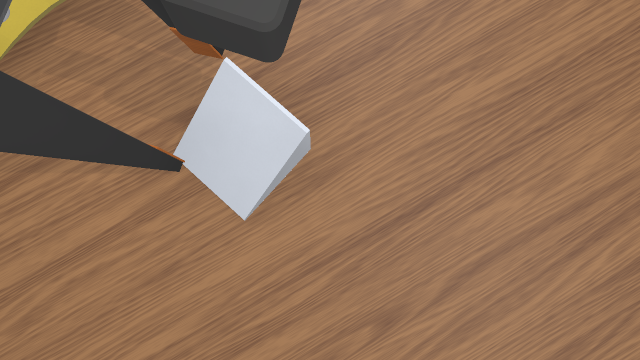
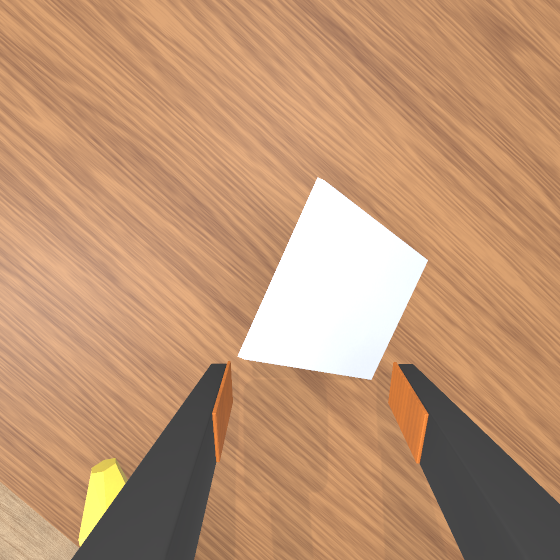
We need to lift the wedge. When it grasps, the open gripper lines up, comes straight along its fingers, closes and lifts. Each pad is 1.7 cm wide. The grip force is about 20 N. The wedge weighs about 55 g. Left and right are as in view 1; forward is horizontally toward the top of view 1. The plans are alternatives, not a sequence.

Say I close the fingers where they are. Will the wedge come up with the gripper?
No

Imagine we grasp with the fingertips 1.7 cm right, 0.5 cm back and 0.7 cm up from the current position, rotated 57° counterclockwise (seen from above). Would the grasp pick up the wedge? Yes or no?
No
